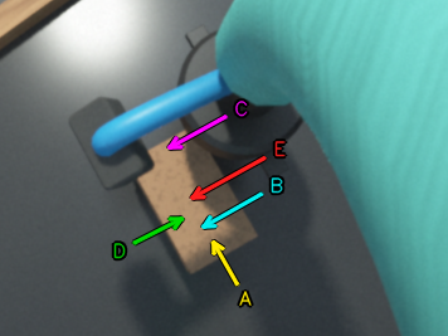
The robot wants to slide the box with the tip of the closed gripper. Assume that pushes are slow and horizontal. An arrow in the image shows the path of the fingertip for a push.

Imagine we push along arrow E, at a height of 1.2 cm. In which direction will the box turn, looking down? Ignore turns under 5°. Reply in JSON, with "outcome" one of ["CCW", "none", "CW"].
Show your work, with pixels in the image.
The push goes from (264, 158) to (192, 197).
In the image, it goes mostly left.
The center of mass is at (190, 200).
The push's line passes through the center of mass.
Pushing left, through the center of mass, slides it with almost no turn.
Answer: {"outcome": "none"}
